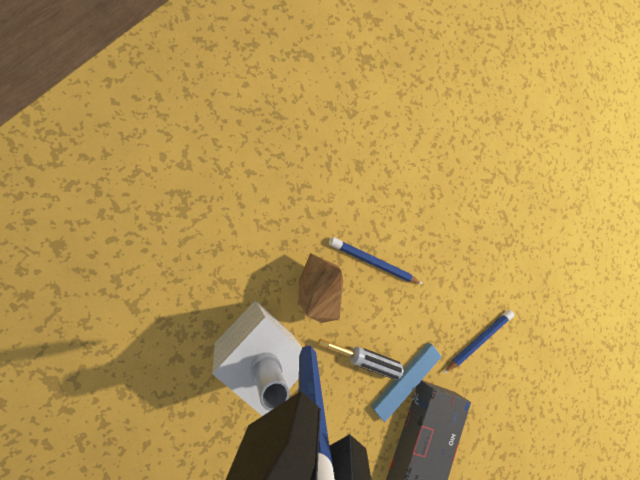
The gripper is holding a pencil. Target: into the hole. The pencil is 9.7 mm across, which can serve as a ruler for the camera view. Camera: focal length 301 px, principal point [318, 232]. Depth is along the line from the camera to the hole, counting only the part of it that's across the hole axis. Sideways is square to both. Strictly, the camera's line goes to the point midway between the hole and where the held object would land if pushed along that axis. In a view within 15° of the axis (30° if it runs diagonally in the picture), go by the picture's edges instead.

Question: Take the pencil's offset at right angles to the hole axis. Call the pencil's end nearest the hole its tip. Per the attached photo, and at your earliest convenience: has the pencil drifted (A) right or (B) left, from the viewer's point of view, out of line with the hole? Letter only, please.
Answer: A
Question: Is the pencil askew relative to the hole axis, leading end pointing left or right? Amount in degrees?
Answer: Right, 12 degrees
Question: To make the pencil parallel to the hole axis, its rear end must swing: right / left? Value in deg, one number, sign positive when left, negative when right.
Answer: -12
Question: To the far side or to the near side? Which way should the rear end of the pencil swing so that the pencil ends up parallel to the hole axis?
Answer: Far side
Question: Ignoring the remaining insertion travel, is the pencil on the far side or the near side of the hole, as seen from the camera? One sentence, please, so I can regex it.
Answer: It is on the near side.
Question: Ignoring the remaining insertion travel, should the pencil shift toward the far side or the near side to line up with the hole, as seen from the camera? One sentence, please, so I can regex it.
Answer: It should shift toward the far side.
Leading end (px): [307, 344]
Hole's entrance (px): [275, 395]
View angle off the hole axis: 28 degrees
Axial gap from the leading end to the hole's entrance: 1.2 mm
